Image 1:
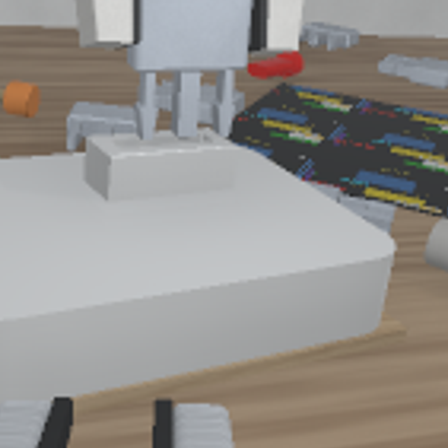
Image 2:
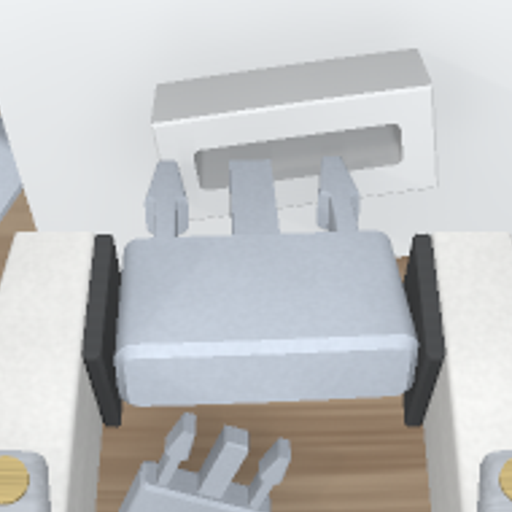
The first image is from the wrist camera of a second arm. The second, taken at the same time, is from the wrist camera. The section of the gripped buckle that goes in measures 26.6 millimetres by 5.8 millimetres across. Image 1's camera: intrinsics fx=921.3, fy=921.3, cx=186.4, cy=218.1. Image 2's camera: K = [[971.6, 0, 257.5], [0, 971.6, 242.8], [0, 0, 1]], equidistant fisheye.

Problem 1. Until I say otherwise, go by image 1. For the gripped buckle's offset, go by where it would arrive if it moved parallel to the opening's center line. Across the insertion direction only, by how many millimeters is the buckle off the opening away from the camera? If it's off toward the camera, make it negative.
+4.7 mm

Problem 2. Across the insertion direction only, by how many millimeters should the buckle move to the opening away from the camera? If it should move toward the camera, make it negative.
-4.7 mm

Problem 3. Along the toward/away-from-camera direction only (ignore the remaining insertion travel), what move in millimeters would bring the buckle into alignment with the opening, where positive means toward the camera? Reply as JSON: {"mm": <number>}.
{"mm": 4.7}

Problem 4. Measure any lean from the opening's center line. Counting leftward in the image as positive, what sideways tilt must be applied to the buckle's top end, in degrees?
-2°

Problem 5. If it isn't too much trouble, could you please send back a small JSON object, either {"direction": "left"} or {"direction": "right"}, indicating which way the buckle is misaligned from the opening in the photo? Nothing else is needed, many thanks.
{"direction": "right"}

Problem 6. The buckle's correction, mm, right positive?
-5.1 mm

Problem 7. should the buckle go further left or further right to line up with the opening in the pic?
further left
